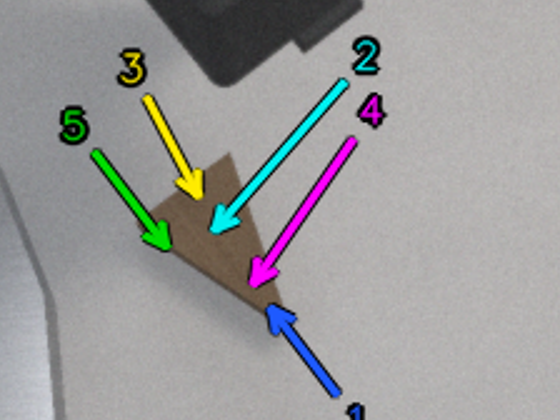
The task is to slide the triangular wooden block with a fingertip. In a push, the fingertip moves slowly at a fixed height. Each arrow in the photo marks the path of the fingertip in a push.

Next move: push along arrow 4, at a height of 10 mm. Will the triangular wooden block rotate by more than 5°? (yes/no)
yes
